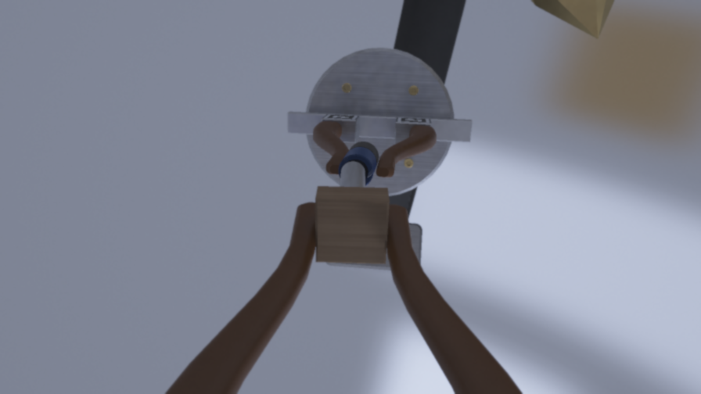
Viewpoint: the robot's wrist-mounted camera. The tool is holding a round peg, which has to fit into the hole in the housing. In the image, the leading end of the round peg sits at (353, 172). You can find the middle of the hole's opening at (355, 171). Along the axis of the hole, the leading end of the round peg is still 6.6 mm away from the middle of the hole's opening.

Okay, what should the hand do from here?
Tilt the round peg's back end 6° left and 9° toward the top of the picture, pivoting on its tip. Shift the round peg 1 mm toward the bottom of the picture. Then guide it straight in.
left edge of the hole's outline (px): (343, 171)
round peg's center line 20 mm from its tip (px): (352, 202)
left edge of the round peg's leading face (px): (341, 172)
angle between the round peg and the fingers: 6°
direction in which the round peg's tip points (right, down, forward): [0.02, -0.42, 0.91]
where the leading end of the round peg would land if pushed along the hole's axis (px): (355, 167)
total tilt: 11°
